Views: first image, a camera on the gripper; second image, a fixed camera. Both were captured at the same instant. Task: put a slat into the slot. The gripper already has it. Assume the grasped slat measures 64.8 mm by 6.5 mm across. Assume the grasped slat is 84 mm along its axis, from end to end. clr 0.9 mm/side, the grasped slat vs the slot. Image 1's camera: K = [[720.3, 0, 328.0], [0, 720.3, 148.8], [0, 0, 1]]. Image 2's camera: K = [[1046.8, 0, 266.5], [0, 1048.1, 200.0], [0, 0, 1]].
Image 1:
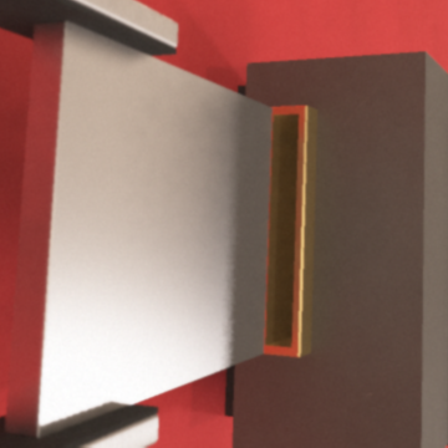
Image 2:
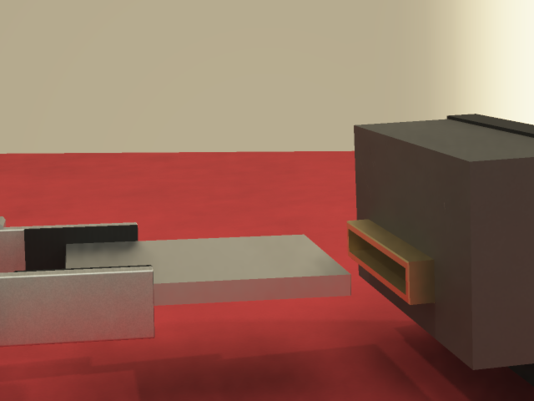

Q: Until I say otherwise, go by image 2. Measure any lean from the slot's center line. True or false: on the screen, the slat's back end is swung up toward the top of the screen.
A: True

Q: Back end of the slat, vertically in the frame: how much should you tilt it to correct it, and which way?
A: 2.4°, down
